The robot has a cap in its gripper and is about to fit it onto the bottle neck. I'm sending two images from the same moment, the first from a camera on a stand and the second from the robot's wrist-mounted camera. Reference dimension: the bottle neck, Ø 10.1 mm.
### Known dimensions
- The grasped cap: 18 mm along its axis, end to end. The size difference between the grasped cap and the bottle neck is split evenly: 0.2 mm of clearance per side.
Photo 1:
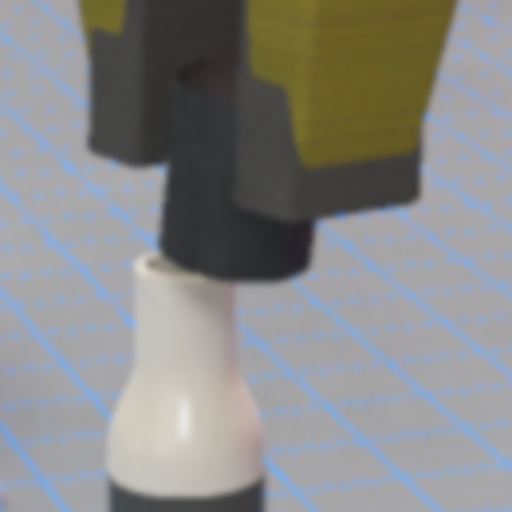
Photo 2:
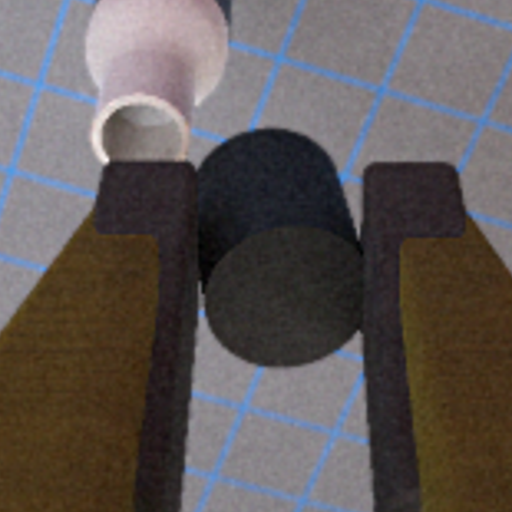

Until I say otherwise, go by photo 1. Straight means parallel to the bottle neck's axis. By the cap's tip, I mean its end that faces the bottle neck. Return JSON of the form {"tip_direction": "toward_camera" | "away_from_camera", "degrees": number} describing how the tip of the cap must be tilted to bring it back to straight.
{"tip_direction": "toward_camera", "degrees": 5}

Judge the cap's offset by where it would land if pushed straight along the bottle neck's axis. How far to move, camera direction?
12 mm away from the camera.

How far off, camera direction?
12 mm too close to the camera.

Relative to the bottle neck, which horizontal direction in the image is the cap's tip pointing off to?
Left

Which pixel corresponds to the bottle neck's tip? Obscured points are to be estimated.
(185, 263)

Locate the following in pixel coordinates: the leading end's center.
(234, 255)

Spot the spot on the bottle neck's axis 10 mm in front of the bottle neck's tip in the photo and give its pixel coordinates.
(185, 166)

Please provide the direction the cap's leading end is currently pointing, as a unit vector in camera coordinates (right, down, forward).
[-0.14, 0.94, 0.32]

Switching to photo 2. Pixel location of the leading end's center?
(265, 192)

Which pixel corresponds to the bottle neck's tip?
(140, 138)

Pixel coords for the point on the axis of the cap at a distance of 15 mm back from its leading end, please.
(285, 281)

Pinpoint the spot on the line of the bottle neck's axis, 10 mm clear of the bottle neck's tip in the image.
(131, 195)

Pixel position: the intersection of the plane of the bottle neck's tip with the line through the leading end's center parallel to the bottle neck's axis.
(265, 168)

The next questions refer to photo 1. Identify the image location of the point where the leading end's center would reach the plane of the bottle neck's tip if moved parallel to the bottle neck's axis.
(234, 299)

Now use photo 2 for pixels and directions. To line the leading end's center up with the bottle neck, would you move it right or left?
Left

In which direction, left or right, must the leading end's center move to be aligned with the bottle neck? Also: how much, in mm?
Left, 13 mm
